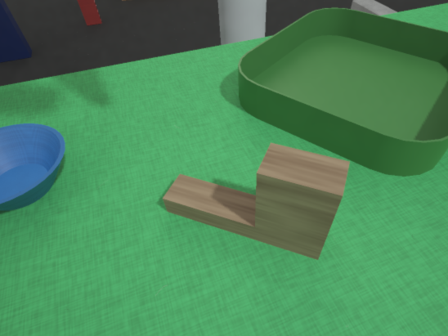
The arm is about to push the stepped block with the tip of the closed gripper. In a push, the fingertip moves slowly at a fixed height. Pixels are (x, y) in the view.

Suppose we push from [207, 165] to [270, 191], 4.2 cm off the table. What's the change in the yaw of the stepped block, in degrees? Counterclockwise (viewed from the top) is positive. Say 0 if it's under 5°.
0

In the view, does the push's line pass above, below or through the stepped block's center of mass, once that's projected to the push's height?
Through it

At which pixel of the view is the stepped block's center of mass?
[271, 205]

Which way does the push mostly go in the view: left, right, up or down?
right
